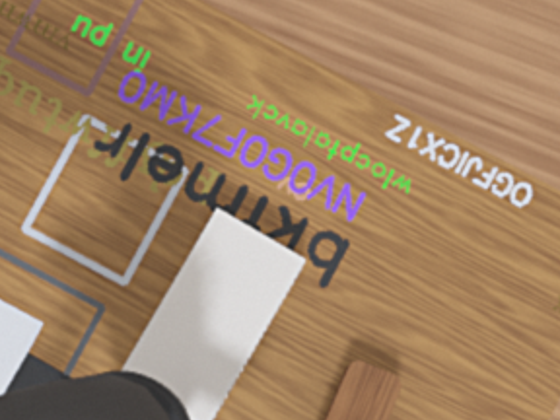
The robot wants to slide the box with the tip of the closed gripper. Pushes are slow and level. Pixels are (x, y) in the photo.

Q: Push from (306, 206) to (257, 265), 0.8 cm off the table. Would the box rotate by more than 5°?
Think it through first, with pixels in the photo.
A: In the photo, it goes mostly down.
The center of mass is at (212, 320).
The push's line passes through the center of mass.
Pushing down, through the center of mass, slides it with almost no turn.
Answer: No.
